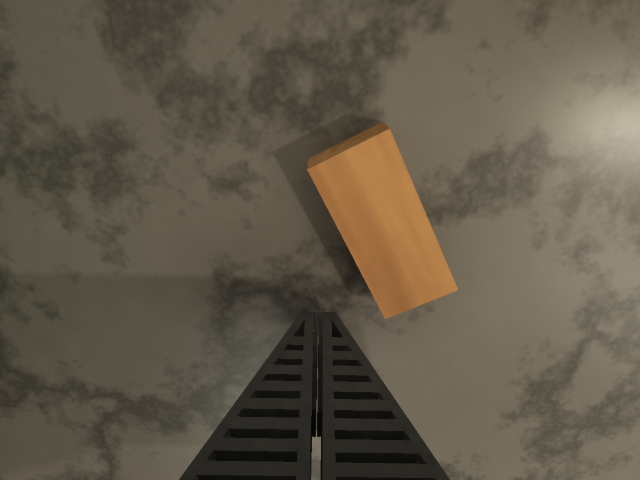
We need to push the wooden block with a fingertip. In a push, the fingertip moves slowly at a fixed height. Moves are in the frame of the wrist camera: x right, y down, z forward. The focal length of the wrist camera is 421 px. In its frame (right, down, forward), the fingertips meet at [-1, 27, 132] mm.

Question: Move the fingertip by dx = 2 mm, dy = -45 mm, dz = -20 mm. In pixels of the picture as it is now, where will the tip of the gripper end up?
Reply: [325, 173]

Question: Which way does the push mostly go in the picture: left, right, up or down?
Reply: up

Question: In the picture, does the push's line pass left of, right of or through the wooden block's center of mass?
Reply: Left of it

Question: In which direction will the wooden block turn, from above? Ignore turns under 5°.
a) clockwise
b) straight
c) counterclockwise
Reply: a
